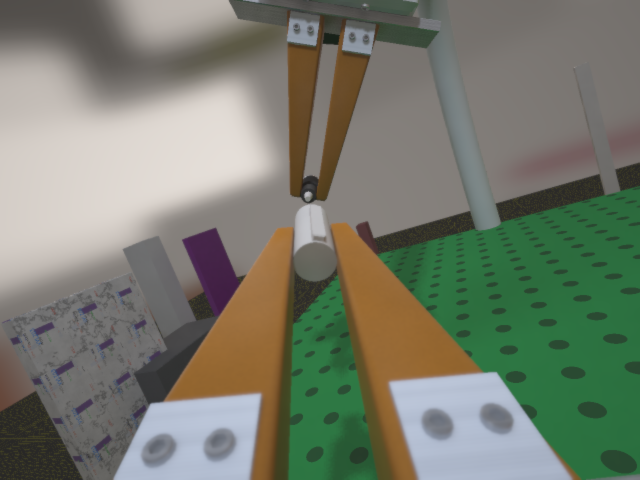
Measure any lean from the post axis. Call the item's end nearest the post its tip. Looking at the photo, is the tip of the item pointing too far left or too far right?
It's pointing too far left.
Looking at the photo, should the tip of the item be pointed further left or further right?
It should be pointed further right.
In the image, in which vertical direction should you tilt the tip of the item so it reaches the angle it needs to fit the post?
Down
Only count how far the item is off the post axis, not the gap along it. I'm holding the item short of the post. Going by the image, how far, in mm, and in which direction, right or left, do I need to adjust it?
3.6 mm, left
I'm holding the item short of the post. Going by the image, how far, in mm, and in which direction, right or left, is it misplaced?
3.6 mm, right
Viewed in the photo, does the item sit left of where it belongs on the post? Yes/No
No
